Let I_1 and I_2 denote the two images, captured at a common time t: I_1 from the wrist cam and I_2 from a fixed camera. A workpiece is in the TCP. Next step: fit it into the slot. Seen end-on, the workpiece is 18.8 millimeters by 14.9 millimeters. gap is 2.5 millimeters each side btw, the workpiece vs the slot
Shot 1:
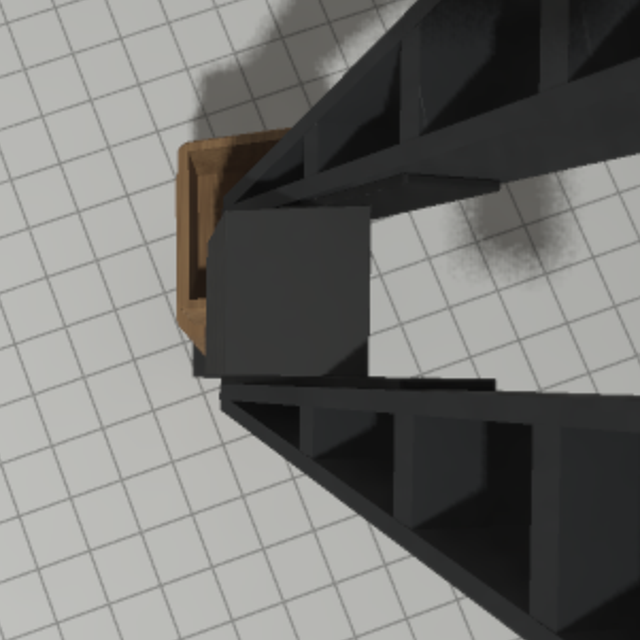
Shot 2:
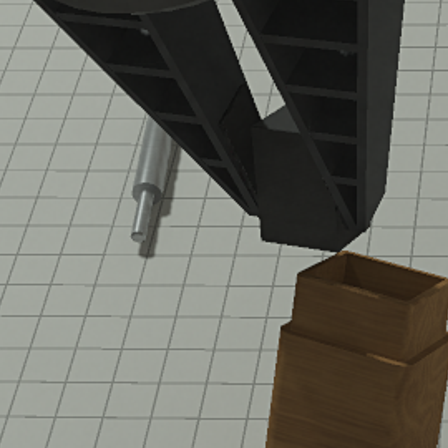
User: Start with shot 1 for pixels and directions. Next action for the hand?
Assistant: Tilt the workpiece's rear end 10° left and 7° up in the image, pivoting on its leading end. Shift the workpiece 15 mm up in the image. Then guide it straight in.
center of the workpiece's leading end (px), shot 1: [261, 308]
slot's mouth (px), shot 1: [258, 218]
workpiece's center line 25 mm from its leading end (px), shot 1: [293, 292]
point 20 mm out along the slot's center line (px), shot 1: [248, 173]
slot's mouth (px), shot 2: [376, 276]
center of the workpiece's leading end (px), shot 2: [316, 234]
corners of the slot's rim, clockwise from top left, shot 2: [305, 273], [347, 252], [445, 279], [407, 301]
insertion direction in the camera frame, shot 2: [-0.15, 0.95, 0.27]
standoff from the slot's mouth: 6 mm
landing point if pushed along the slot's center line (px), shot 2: [313, 259]
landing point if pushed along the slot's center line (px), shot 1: [263, 315]
